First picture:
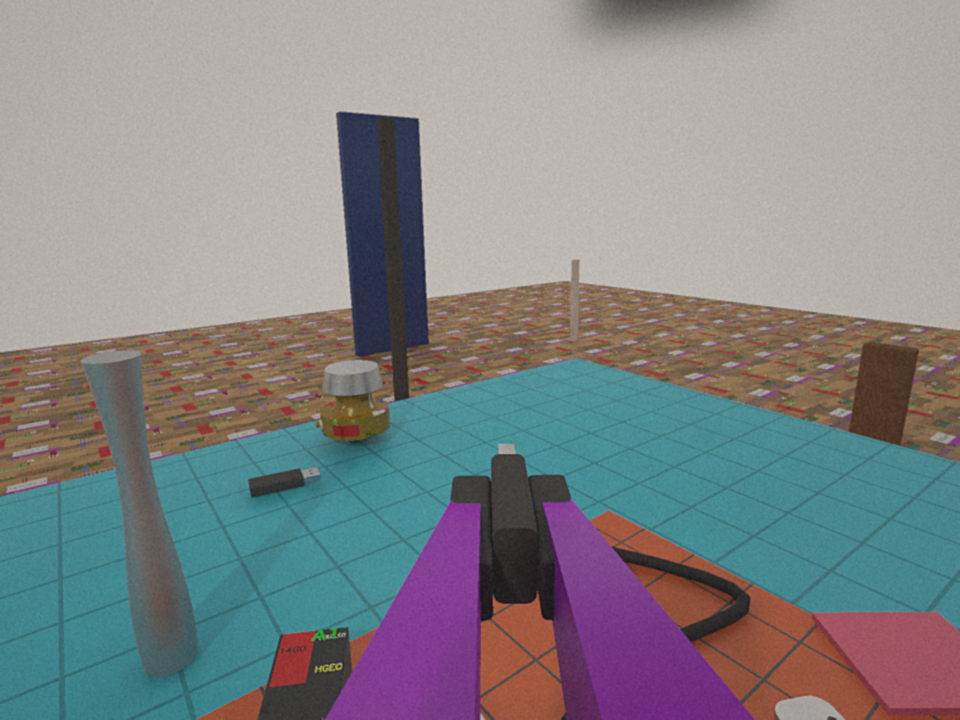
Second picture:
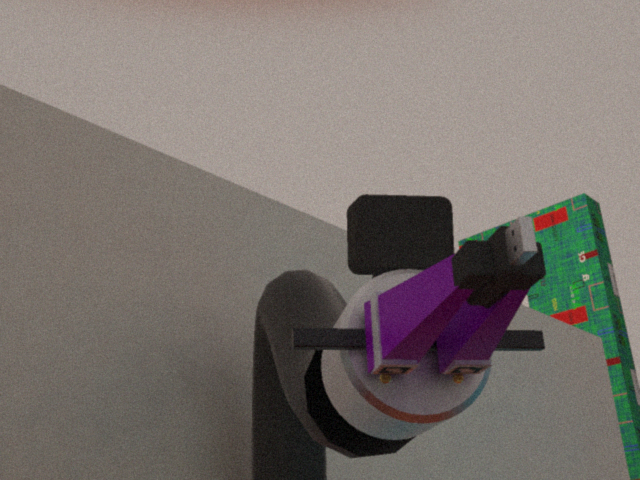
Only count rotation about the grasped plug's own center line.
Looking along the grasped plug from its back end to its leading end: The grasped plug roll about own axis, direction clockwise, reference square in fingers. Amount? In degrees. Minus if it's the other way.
1

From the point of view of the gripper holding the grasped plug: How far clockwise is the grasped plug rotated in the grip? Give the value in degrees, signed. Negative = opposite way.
1
